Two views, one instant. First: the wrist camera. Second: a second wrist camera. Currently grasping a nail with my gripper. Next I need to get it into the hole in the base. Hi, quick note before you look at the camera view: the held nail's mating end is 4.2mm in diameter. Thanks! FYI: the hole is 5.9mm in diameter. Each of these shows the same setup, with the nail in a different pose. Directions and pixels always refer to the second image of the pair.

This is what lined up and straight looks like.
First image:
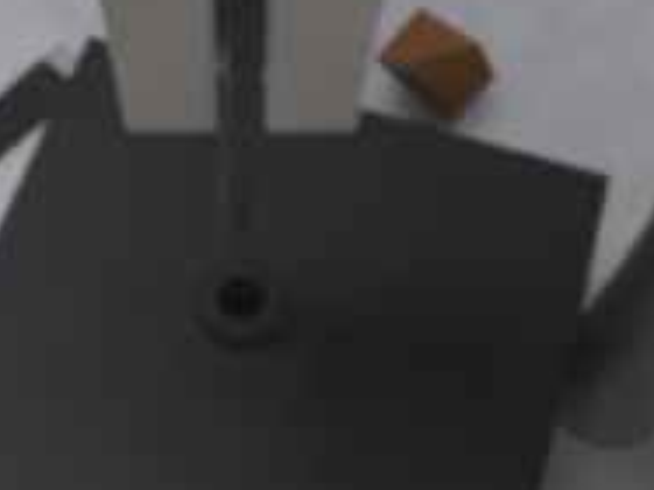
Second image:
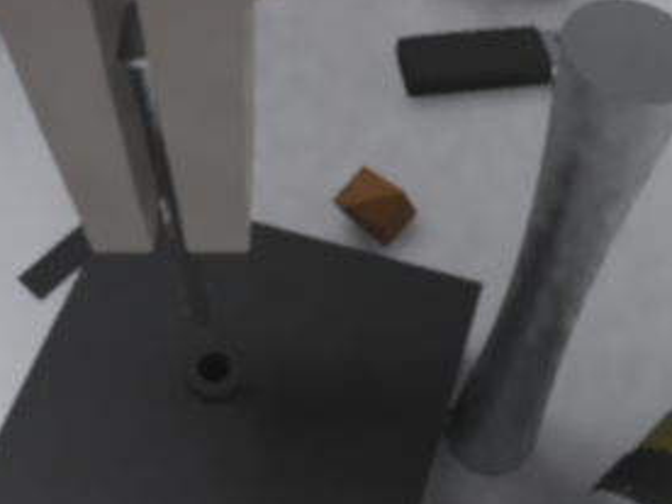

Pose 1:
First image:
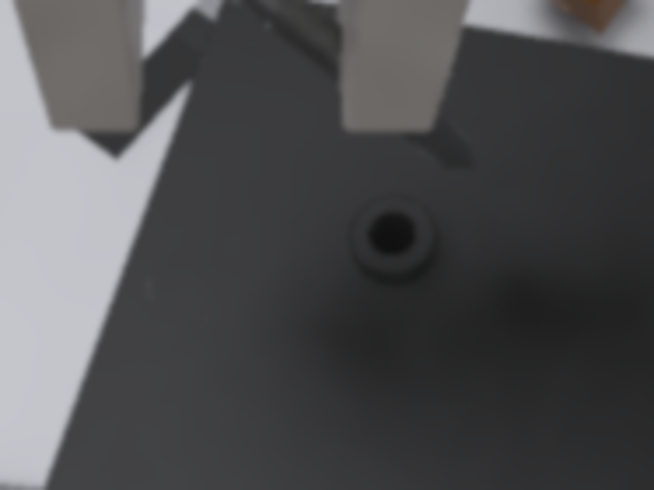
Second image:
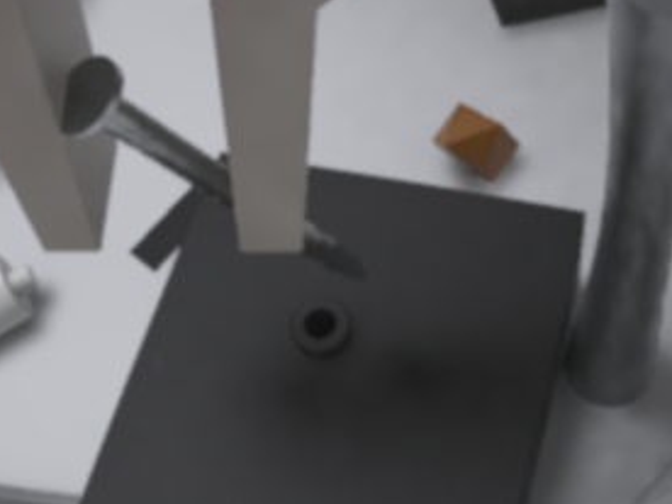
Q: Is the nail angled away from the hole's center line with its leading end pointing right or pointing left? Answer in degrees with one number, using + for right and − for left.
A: +20

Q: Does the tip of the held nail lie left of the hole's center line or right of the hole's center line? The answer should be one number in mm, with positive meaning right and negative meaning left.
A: +9.6

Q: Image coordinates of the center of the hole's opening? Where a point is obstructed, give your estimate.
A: (320, 323)

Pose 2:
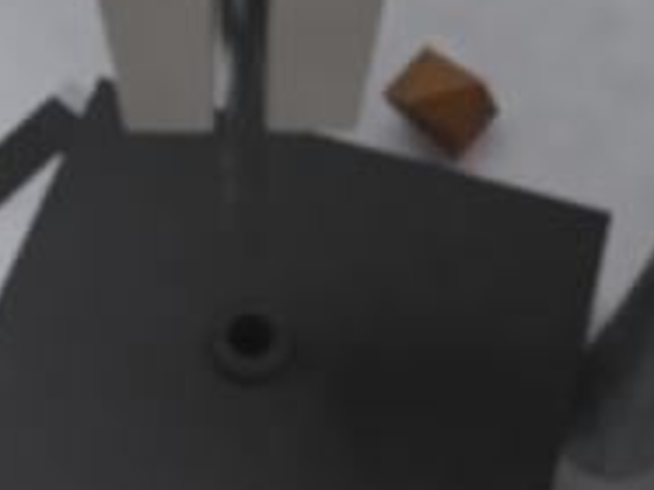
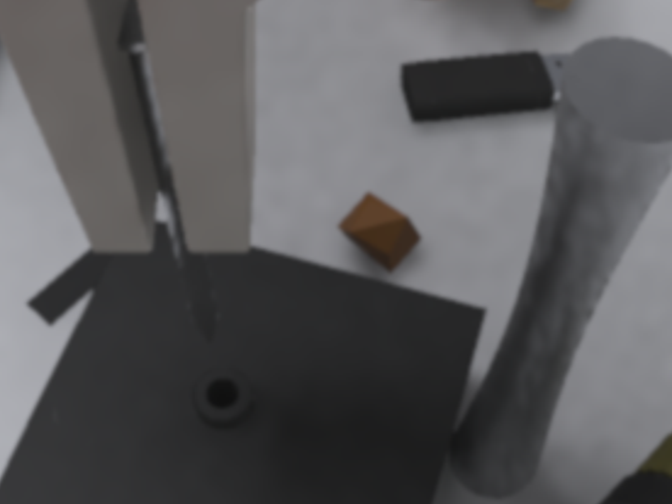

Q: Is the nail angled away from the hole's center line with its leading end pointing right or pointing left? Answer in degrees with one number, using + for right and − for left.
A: 0

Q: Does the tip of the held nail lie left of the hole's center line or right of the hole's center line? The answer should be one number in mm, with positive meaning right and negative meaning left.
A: 0.0

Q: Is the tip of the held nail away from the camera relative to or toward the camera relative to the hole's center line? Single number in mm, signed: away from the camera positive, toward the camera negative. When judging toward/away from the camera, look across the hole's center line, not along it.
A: -0.1

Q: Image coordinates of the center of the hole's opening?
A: (222, 393)

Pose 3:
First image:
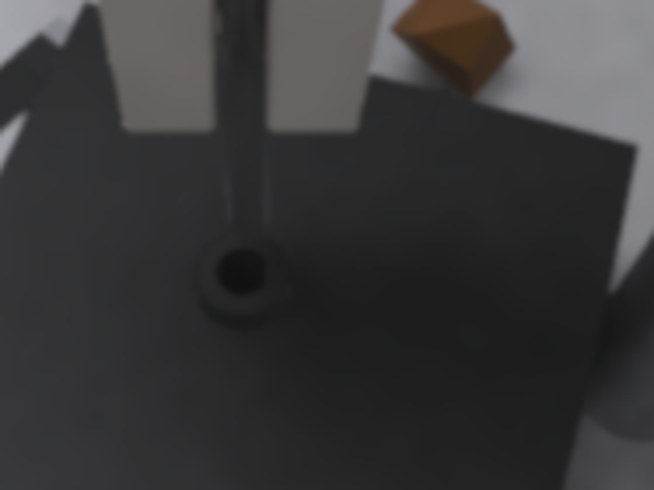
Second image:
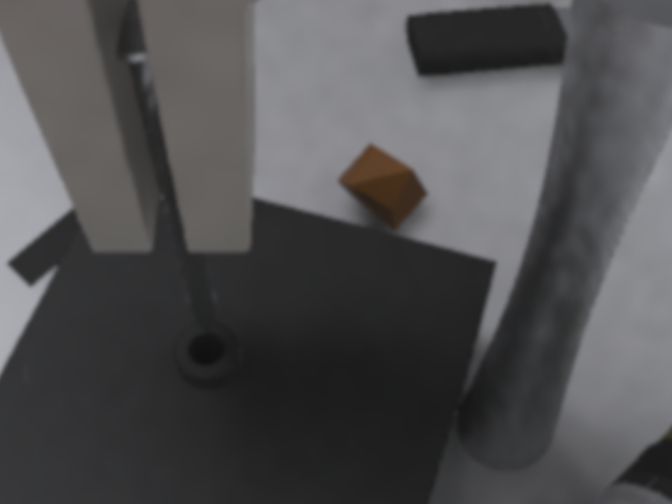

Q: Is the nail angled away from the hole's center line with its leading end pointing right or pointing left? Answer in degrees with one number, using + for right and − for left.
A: 0

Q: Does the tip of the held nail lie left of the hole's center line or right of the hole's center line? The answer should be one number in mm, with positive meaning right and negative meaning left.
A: +1.1

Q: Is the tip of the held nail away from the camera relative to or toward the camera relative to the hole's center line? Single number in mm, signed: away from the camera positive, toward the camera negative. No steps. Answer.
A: +1.4

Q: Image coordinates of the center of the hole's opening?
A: (206, 349)

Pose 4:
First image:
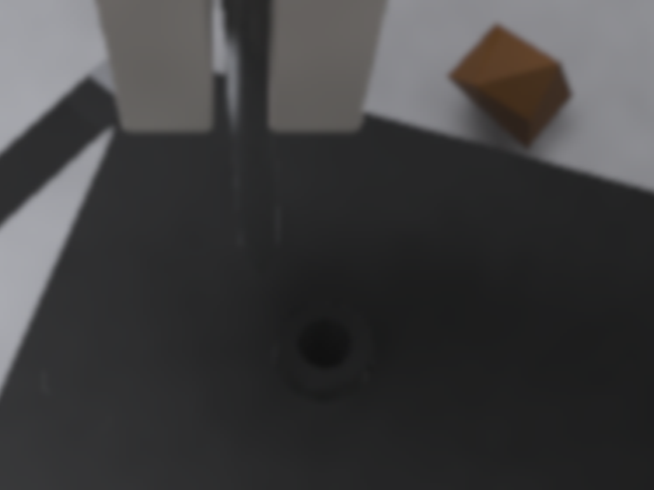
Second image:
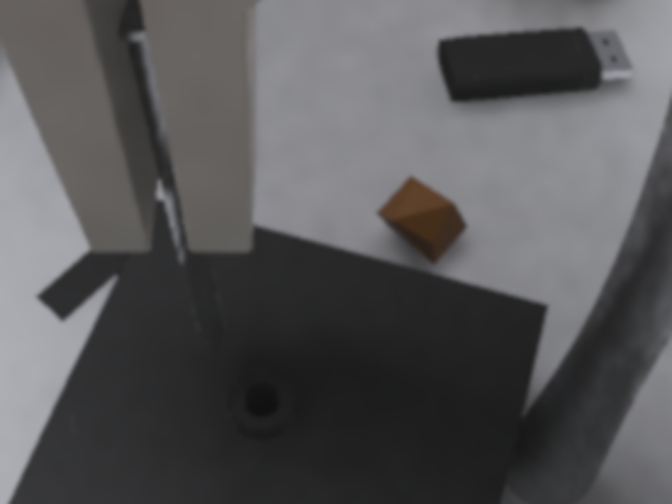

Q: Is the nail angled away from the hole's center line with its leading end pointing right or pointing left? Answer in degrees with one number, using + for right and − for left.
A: +1

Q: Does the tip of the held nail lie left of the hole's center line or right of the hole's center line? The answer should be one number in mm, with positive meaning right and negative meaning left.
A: -5.5

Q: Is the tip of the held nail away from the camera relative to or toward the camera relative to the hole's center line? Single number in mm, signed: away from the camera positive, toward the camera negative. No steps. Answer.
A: +7.4

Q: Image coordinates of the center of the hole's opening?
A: (261, 399)
